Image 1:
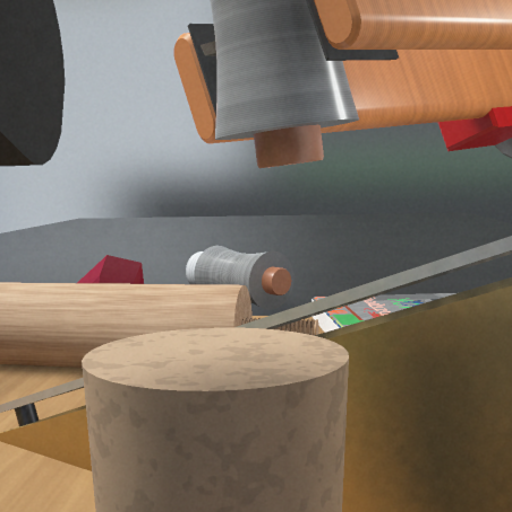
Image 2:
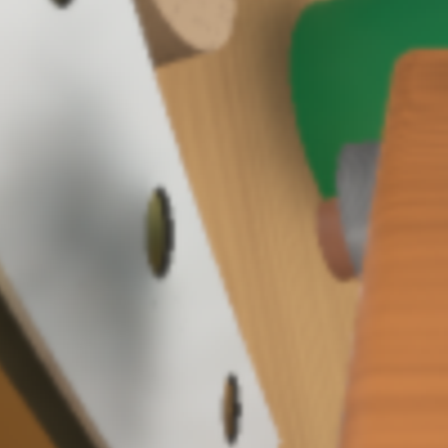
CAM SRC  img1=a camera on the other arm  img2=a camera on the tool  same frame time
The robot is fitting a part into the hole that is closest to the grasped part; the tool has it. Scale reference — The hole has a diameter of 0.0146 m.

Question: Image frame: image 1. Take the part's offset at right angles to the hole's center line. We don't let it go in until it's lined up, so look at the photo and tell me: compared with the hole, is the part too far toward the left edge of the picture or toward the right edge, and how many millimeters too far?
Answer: Toward the left edge, 1.4 mm
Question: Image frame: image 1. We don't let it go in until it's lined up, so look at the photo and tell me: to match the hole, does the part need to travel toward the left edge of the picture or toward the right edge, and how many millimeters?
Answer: Toward the right edge, 1.4 mm
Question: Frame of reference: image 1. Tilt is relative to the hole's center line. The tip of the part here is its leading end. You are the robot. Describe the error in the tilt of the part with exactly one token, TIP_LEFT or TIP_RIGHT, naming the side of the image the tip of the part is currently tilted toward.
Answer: TIP_LEFT
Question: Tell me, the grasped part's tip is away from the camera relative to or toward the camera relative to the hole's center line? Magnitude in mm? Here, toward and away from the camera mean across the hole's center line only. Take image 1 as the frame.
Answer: away, 1.3 mm
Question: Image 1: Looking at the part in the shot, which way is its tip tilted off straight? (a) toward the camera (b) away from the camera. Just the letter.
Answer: b
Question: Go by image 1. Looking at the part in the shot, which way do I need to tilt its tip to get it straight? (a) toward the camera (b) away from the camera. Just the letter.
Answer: a
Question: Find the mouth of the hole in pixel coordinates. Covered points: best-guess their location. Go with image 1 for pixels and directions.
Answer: (341, 294)
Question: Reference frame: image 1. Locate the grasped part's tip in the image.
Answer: (290, 164)
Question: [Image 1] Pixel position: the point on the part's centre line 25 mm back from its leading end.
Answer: (274, 31)
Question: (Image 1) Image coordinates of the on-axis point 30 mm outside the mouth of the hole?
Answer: (292, 144)
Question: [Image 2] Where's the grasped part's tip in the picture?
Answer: (331, 242)
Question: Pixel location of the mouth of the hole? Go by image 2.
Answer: (160, 233)
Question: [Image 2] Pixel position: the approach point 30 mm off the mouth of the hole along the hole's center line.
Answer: (351, 232)
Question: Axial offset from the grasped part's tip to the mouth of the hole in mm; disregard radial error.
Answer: 26.8 mm
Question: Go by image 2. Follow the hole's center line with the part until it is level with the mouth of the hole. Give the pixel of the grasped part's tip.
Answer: (162, 242)
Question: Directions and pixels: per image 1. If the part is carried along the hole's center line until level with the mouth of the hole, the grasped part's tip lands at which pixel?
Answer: (334, 297)
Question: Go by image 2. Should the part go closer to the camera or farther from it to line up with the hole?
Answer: Closer
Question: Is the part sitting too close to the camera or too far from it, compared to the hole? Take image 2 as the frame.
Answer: Too far
